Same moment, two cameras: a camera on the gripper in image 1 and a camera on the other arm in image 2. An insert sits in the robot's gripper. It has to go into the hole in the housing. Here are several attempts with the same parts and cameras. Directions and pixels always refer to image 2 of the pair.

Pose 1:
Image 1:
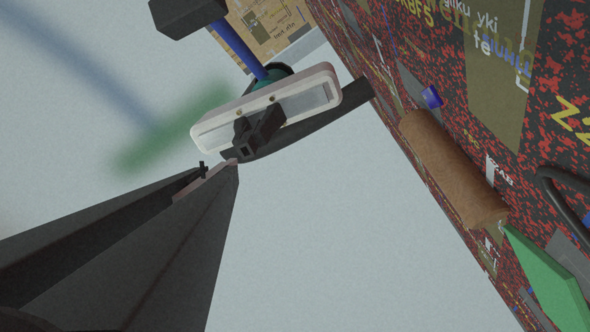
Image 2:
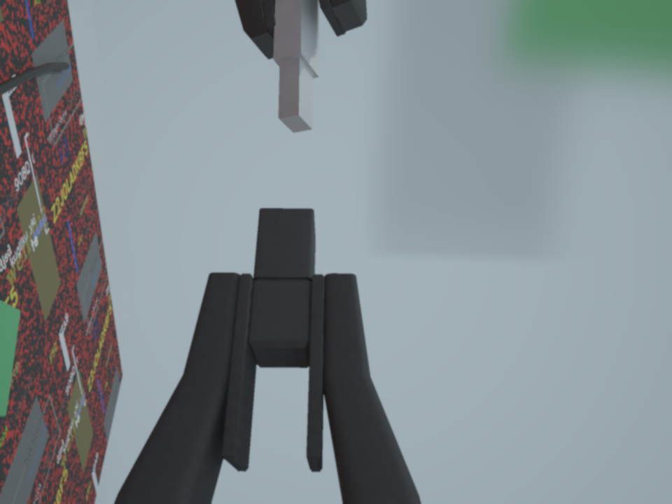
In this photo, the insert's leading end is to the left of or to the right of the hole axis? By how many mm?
0 mm

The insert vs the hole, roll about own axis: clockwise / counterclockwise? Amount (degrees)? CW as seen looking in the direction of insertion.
clockwise, 22°
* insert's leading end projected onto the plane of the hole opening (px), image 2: (290, 215)
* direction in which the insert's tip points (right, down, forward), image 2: [0.00, 0.97, -0.25]
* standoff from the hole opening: 21 mm

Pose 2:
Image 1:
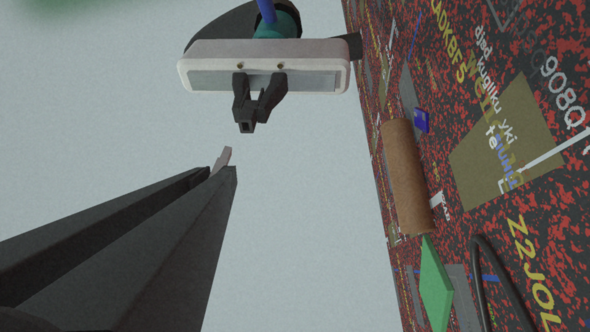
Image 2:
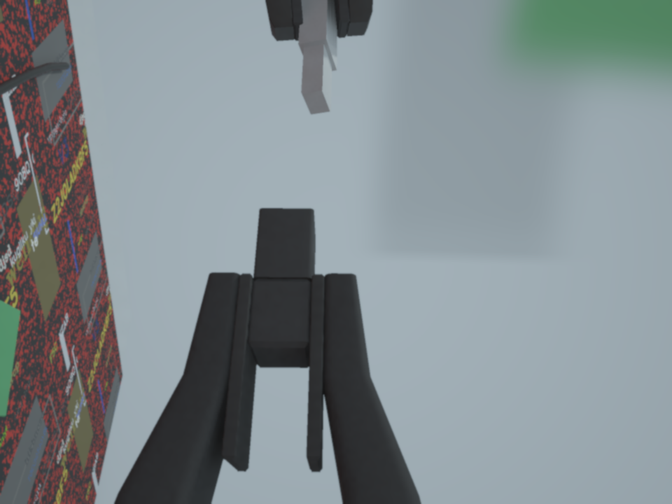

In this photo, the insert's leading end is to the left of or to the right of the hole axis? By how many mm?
right, 4 mm

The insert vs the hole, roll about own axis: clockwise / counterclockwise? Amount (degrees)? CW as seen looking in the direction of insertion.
clockwise, 14°
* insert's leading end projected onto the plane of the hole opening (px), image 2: (312, 217)
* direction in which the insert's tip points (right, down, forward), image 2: [-0.02, 0.90, -0.44]
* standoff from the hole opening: 28 mm
